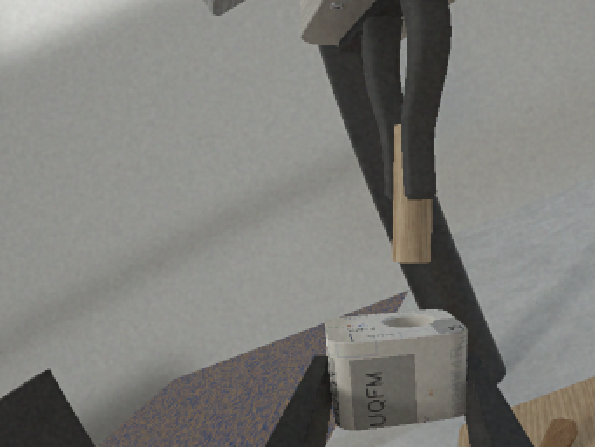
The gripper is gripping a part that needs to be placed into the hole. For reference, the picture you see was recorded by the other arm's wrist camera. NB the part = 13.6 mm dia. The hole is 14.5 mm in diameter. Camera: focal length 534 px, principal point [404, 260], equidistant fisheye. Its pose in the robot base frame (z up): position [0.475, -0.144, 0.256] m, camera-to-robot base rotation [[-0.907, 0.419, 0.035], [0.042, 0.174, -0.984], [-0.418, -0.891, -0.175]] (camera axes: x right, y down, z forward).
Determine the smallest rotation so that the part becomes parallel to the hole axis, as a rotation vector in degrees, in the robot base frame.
[-1, 4, 0]
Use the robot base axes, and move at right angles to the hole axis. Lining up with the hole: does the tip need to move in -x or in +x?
+x
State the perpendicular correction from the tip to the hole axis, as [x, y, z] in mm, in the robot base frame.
[2.3, 33.6, 2.7]
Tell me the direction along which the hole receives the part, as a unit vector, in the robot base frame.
[0.37, 0.05, -0.93]
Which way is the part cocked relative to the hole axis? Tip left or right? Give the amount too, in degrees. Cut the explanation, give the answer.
4° left
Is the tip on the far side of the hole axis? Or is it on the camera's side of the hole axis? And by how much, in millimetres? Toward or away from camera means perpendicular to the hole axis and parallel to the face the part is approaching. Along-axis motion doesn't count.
34 mm to the far side
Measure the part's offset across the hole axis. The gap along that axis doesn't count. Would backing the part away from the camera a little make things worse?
Yes
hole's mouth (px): [408, 320]
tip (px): [411, 260]
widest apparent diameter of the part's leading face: 39 px
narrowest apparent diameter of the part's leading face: 4 px
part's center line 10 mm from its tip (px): [411, 232]
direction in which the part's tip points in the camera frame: [-0.02, 0.99, 0.10]
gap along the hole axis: 13 mm
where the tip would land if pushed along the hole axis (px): [413, 297]
